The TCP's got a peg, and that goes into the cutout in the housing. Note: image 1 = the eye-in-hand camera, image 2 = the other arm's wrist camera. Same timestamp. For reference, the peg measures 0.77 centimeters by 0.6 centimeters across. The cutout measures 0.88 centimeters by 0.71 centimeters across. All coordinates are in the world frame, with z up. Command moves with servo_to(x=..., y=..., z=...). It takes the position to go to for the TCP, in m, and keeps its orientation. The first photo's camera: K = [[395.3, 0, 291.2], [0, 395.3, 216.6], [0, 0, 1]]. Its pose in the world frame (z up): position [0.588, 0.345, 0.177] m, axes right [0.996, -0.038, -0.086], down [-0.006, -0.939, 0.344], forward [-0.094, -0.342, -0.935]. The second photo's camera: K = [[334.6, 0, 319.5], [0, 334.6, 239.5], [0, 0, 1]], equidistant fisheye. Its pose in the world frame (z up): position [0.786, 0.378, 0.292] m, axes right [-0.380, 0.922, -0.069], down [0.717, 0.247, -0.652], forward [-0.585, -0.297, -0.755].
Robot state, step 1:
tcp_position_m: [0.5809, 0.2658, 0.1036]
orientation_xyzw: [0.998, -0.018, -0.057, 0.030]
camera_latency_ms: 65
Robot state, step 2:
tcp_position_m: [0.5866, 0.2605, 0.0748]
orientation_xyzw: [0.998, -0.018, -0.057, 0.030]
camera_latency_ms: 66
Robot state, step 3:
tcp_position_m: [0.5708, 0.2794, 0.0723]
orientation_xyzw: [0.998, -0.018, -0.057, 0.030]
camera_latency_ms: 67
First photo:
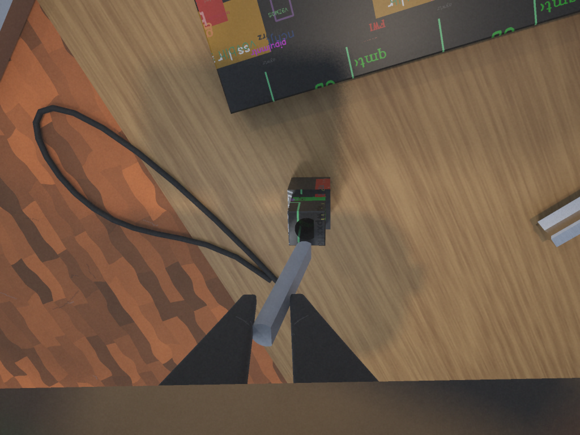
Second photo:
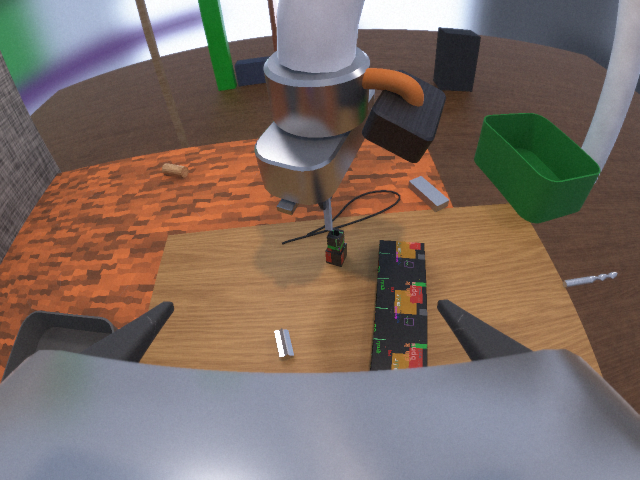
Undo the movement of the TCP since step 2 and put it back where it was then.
servo_to(x=0.5866, y=0.2605, z=0.0748)

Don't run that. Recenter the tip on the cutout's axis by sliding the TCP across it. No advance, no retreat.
servo_to(x=0.5712, y=0.2863, z=0.0723)
